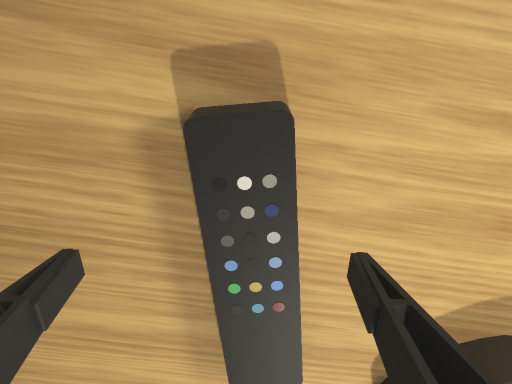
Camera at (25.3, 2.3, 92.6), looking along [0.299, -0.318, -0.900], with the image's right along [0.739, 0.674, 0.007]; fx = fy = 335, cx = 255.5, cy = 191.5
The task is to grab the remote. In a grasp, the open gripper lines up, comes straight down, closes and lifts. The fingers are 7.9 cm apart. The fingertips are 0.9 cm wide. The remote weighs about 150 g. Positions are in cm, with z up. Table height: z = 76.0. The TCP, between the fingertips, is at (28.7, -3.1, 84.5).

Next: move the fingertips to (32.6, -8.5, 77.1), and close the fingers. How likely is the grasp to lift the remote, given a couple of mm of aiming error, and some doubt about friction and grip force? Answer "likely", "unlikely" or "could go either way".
unlikely
